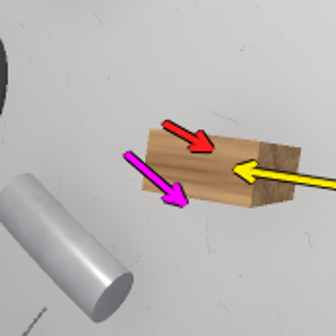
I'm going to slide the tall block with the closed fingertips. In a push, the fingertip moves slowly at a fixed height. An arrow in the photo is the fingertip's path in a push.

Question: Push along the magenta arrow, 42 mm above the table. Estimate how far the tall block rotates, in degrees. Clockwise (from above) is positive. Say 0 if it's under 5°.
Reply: -27
